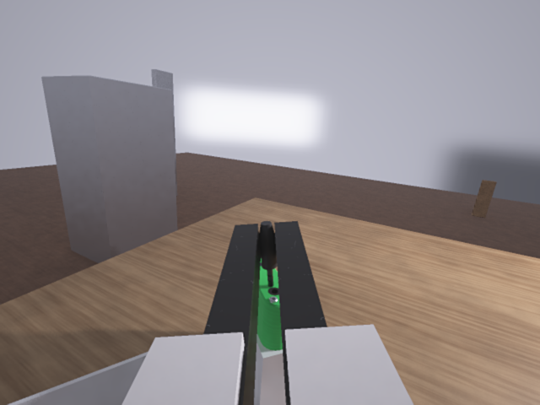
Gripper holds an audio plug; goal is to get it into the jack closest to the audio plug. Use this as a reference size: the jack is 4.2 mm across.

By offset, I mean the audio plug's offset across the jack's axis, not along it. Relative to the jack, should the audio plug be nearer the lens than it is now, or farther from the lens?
Nearer
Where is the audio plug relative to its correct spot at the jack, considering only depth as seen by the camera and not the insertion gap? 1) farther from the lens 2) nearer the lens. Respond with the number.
1
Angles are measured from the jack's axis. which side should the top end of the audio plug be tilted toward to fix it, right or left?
right
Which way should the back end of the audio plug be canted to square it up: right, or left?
It should be canted right.
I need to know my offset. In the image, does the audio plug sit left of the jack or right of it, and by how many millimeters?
Left of it, 2.3 mm
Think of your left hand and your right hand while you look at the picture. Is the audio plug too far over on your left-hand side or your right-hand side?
It's too far over on the left-hand side.
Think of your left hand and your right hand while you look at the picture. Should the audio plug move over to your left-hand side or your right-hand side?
It should move over to the right-hand side.
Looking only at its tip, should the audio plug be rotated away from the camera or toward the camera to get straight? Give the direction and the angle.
Toward the camera, 2.1°
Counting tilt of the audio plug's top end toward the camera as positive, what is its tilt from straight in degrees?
2.1°
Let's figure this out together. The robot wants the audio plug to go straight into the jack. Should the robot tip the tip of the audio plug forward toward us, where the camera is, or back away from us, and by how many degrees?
Forward toward us, 2.1 degrees.
